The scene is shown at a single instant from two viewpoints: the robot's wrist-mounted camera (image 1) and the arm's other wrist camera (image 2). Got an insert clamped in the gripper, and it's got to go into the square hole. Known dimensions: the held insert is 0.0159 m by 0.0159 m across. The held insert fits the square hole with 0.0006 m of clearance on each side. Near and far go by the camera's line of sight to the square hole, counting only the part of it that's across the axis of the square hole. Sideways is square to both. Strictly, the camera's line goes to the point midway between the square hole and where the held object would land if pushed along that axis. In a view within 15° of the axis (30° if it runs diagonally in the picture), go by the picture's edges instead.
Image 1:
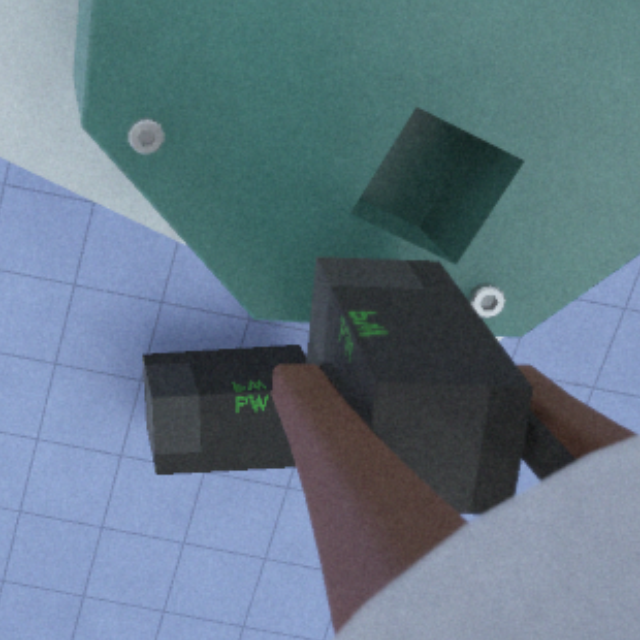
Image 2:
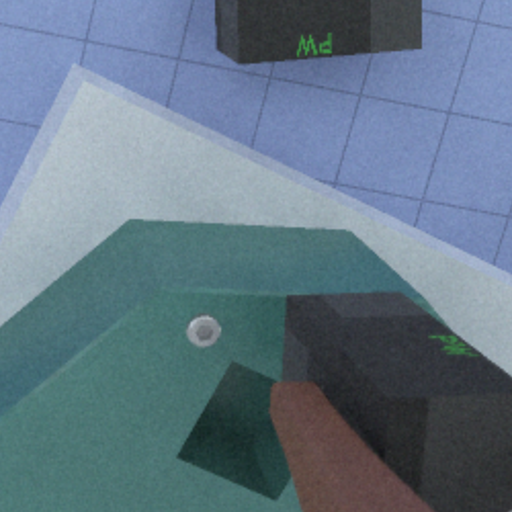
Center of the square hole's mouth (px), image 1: (436, 187)
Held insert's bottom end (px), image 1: (371, 312)
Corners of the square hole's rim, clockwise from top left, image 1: (416, 106), (525, 160), (456, 265), (350, 213)
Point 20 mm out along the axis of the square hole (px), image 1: (502, 245)
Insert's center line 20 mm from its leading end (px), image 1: (416, 396)
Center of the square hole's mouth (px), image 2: (254, 432)
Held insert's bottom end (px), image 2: (339, 348)
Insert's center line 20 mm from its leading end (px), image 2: (409, 418)
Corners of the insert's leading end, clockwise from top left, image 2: (286, 295), (400, 291), (391, 399), (280, 404)
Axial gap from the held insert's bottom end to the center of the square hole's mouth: 6 mm
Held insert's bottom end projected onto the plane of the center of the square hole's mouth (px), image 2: (325, 330)
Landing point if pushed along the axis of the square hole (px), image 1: (357, 293)

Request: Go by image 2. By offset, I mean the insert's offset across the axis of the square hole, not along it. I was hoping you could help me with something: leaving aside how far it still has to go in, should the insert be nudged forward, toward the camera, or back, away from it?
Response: back

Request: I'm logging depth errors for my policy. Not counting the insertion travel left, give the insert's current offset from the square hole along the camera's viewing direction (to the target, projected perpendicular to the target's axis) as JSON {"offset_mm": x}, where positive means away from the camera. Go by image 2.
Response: {"offset_mm": -8}

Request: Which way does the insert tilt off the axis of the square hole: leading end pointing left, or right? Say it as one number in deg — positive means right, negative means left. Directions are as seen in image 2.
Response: -4

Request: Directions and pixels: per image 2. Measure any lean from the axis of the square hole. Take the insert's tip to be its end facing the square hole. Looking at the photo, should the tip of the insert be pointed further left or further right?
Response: It should be pointed further right.

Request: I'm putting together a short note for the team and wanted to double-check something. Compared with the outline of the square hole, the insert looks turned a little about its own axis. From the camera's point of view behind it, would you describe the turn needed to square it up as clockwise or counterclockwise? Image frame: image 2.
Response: Clockwise

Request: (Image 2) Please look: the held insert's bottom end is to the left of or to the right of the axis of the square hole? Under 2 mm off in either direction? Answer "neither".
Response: Right

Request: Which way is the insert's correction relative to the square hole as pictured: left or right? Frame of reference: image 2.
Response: Left

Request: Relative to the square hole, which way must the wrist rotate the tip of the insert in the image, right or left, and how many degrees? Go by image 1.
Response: Left, 3 degrees

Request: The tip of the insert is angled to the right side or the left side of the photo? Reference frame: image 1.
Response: It is angled to the right side.
